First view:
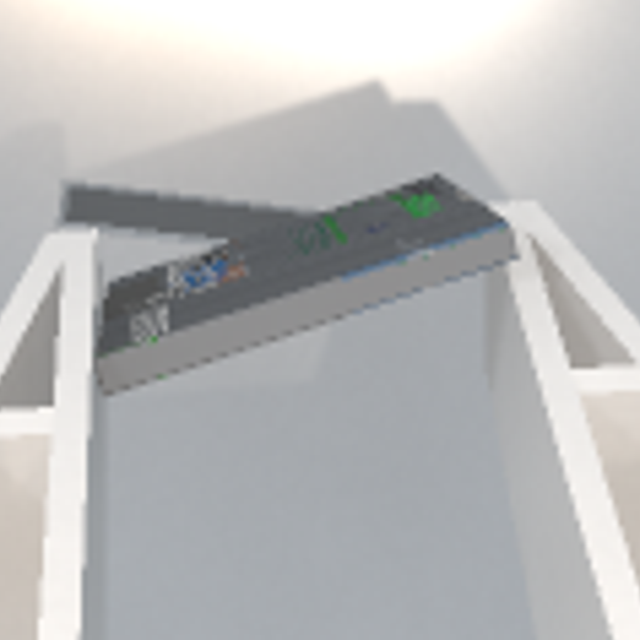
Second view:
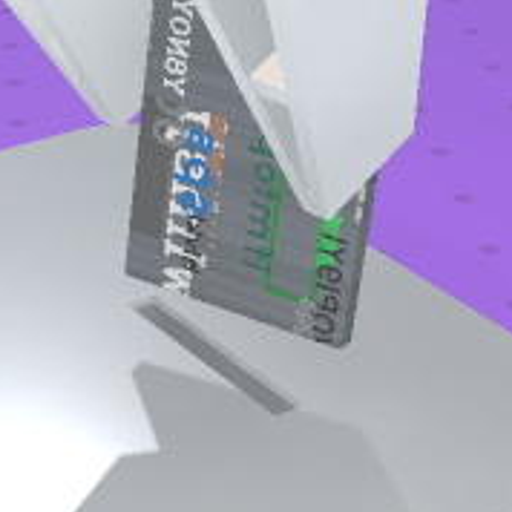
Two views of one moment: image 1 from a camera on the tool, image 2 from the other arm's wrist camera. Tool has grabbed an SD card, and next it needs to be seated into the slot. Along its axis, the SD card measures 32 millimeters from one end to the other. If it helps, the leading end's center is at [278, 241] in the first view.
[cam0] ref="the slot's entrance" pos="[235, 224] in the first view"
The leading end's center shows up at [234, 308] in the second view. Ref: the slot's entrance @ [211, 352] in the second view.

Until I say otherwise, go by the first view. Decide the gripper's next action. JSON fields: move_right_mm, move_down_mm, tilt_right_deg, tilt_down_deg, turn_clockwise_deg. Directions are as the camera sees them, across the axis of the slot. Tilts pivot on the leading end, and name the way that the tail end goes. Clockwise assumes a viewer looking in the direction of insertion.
{"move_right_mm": -2.9, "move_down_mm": 0.2, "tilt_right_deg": 0, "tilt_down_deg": 7, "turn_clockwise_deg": 24}
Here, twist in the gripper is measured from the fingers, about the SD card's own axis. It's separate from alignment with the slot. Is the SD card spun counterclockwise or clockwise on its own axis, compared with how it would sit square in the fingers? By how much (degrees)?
counterclockwise, 14°
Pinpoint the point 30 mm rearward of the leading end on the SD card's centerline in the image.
[306, 303]
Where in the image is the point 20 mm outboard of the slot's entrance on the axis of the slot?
[243, 297]
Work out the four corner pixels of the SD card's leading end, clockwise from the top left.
[107, 281], [438, 173], [446, 202], [116, 311]
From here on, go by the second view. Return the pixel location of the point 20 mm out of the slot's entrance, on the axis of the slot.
[216, 169]
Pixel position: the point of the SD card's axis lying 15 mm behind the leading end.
[253, 163]
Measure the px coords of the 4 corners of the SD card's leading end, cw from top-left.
[124, 275], [135, 268], [350, 343], [340, 350]
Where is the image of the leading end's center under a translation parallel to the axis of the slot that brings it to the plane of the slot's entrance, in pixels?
[233, 363]
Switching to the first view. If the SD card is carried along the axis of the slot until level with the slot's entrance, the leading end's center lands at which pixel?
[275, 221]
